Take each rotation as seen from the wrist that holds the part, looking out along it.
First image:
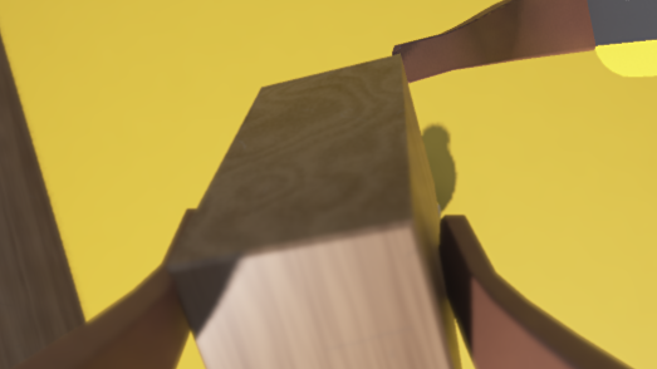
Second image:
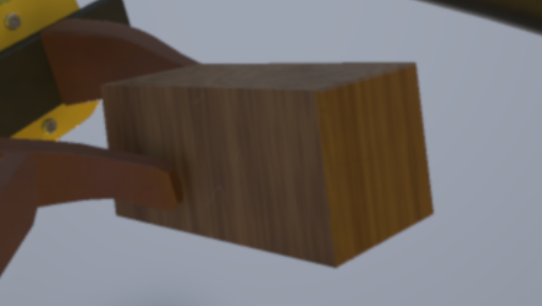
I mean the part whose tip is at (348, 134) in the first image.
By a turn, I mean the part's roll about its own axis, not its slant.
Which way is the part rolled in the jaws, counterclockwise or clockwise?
counterclockwise
